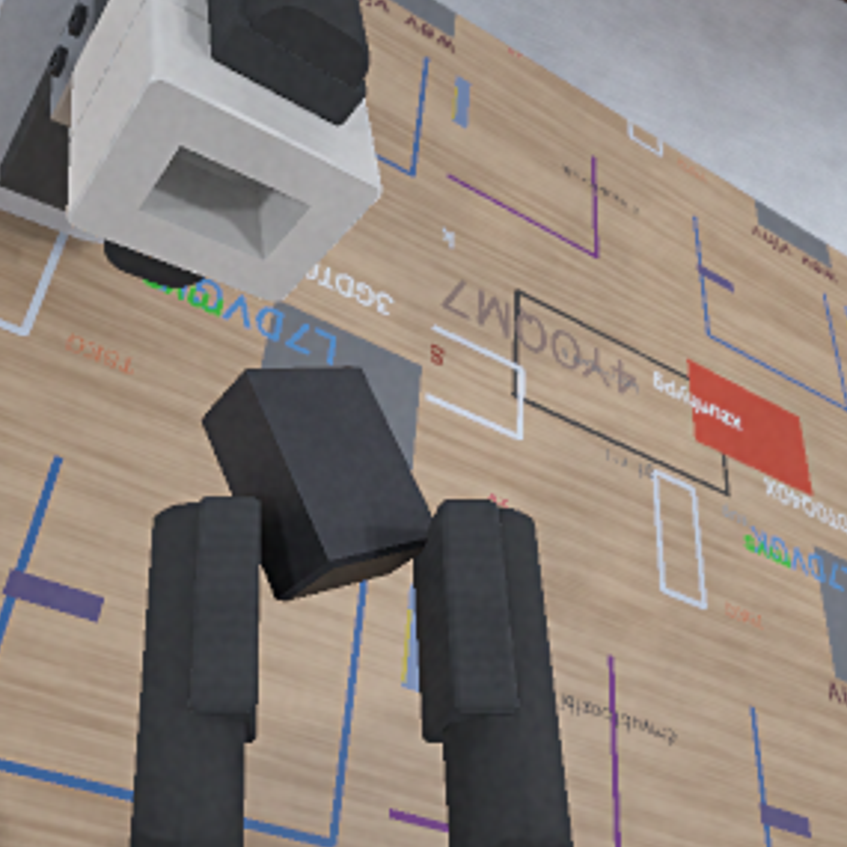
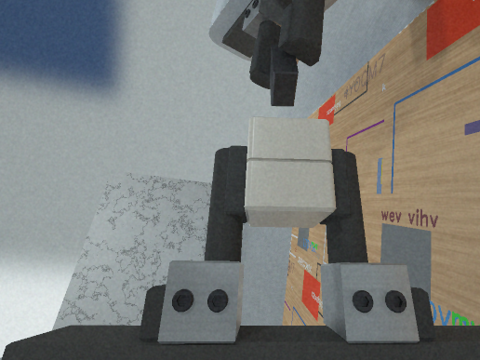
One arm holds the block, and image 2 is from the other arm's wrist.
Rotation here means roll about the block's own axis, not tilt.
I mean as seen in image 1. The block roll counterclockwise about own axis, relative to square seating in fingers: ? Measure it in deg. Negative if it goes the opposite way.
-34
